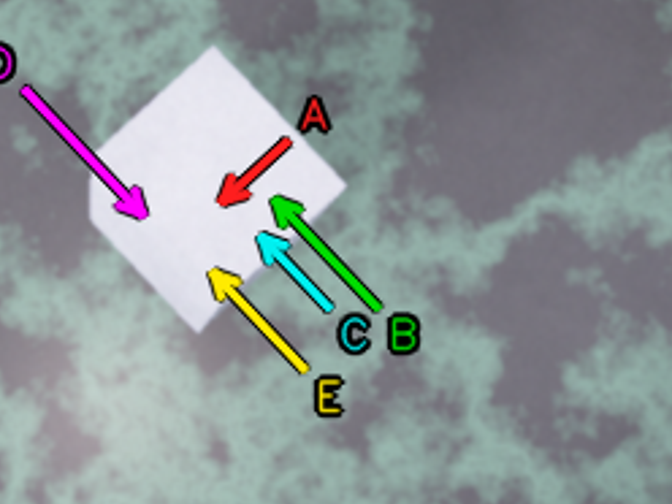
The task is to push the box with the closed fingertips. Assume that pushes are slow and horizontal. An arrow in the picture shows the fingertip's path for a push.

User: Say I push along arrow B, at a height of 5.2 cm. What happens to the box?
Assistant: It slides, and turns counterclockwise by about 20° (seen from above).
